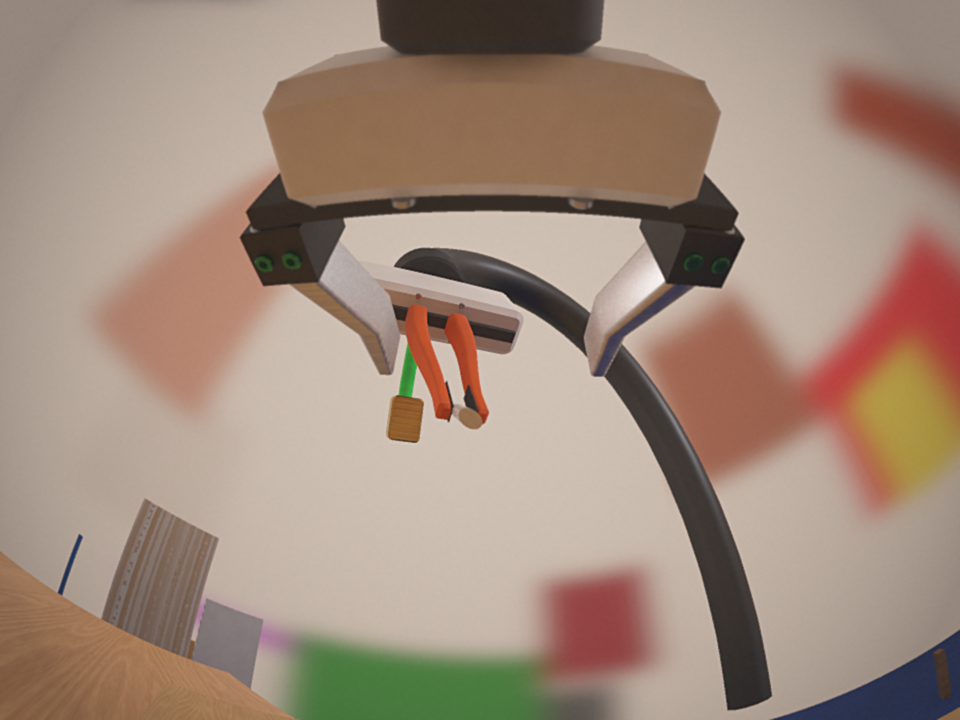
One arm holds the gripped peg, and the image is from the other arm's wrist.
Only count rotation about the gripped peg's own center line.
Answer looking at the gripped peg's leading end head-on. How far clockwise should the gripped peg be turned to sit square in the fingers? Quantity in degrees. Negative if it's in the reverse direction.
-27
